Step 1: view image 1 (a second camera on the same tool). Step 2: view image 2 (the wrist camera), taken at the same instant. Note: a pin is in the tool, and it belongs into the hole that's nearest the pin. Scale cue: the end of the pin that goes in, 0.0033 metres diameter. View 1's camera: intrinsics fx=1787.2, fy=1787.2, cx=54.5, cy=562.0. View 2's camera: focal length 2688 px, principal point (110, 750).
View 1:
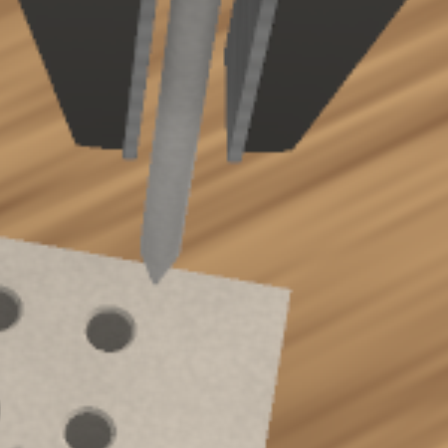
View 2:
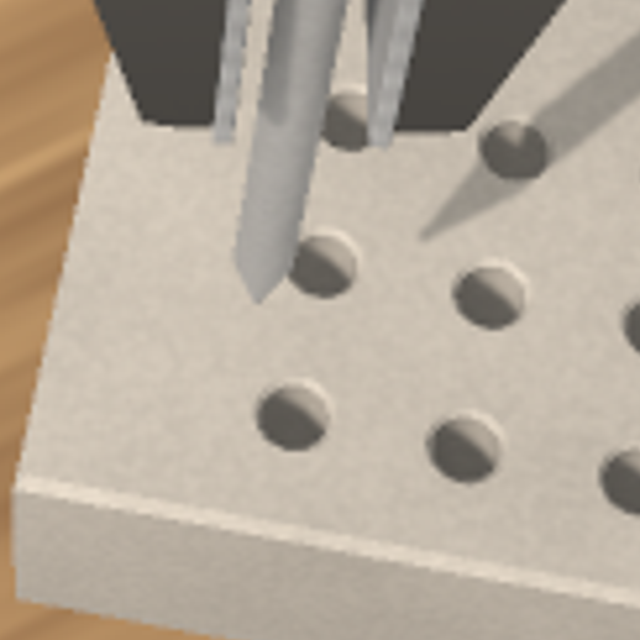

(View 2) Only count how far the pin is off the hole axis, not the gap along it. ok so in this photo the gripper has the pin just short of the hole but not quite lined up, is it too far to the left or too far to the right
too far to the left

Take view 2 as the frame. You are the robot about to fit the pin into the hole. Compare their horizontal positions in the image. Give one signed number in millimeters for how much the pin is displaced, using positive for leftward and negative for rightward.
+3.5 mm
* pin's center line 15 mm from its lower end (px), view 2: (280, 166)

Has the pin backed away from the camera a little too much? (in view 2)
Yes

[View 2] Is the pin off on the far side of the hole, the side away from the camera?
Yes
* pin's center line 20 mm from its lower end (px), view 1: (176, 134)
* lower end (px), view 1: (155, 282)
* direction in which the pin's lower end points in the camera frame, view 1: [-0.03, 0.40, 0.92]
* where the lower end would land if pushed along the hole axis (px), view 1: (145, 346)
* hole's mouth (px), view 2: (295, 413)
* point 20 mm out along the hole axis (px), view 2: (331, 247)
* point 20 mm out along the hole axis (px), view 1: (123, 206)
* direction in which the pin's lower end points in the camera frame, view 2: [-0.03, 0.29, 0.96]
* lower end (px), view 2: (256, 299)
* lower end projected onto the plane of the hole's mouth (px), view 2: (241, 388)
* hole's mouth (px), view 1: (108, 329)

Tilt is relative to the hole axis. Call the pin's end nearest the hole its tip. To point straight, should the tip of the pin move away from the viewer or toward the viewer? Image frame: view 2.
toward

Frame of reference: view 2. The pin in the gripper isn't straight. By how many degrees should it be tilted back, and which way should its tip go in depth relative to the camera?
2°, tip toward the camera

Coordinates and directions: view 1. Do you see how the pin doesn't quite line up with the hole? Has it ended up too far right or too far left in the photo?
It's ended up too far right.

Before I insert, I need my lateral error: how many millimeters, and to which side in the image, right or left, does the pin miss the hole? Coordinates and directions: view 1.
3.4 mm, right
